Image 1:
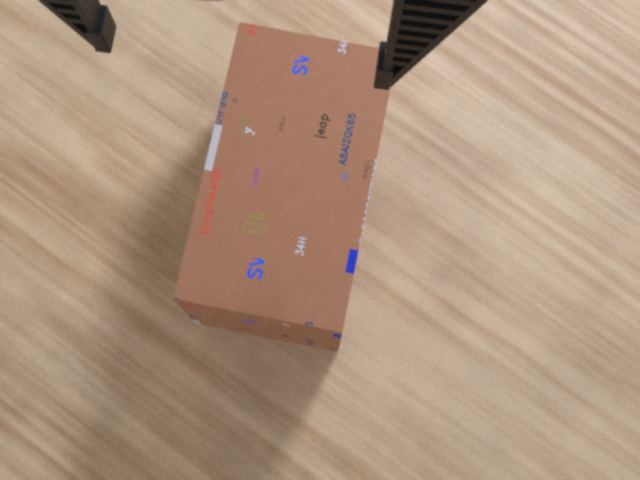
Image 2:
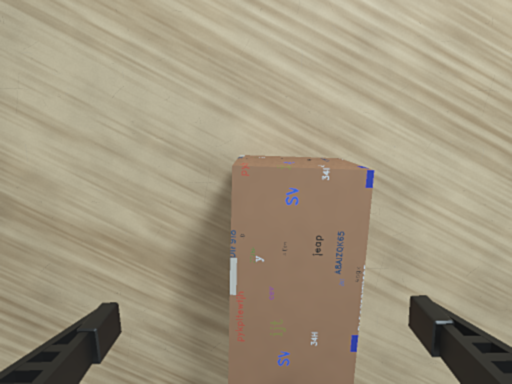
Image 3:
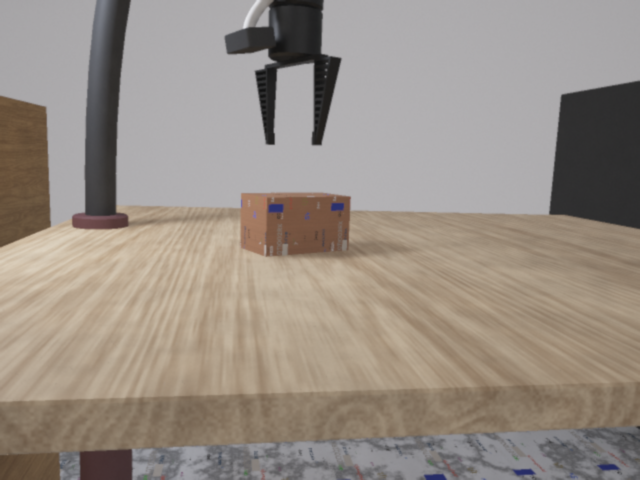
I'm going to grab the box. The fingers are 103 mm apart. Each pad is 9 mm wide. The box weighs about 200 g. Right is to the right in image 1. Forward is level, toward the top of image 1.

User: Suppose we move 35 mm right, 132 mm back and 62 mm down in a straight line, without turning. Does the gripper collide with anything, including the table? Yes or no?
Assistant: No
